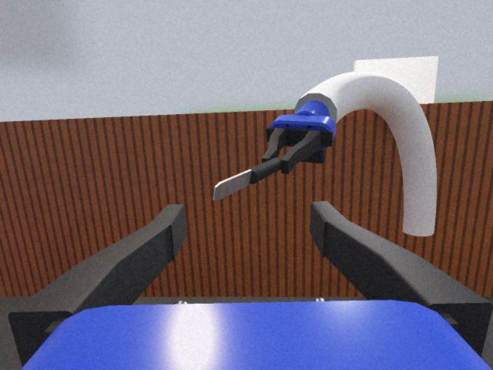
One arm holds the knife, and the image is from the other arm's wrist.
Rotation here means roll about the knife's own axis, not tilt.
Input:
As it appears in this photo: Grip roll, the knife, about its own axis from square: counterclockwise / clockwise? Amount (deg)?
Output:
Clockwise, 10°

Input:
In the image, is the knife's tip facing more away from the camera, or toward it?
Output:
Toward
